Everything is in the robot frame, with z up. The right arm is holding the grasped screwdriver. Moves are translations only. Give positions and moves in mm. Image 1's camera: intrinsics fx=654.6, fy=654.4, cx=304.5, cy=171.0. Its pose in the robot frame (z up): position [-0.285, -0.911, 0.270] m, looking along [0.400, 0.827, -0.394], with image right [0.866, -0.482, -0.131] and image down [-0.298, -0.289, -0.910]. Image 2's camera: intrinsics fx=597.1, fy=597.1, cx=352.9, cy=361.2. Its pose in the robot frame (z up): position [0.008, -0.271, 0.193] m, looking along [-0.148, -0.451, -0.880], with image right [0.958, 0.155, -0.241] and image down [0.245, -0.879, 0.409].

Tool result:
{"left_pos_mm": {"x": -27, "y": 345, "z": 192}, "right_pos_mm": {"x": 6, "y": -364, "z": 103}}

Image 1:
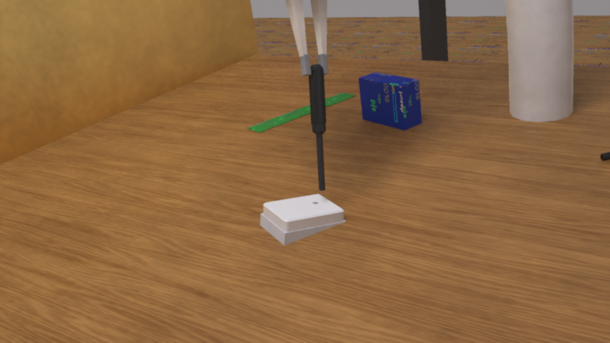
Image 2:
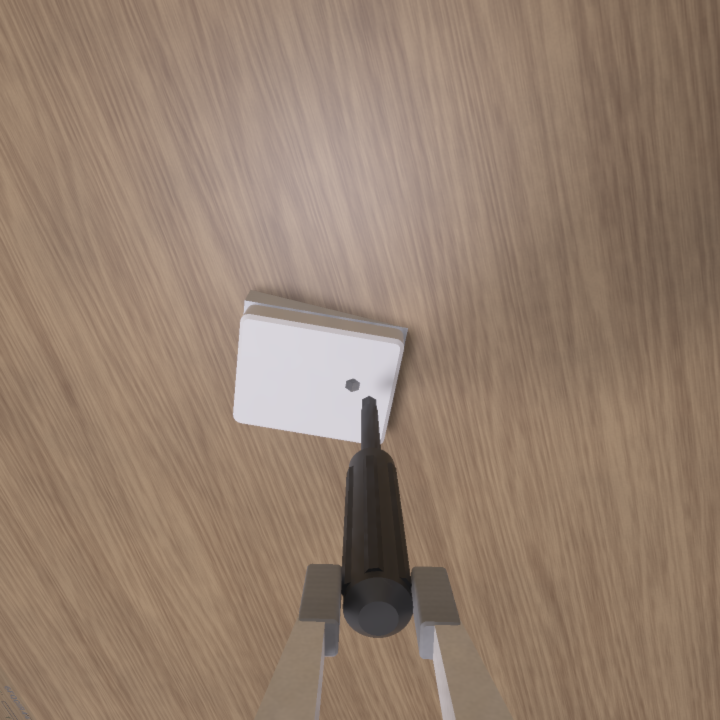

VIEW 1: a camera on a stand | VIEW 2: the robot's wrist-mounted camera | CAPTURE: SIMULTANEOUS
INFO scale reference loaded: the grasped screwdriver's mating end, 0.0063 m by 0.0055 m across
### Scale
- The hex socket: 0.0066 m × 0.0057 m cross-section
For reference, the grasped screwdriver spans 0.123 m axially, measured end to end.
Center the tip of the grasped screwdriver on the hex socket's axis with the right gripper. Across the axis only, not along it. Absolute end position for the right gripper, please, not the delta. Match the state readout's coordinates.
{"x": -1, "y": -364, "z": 104}
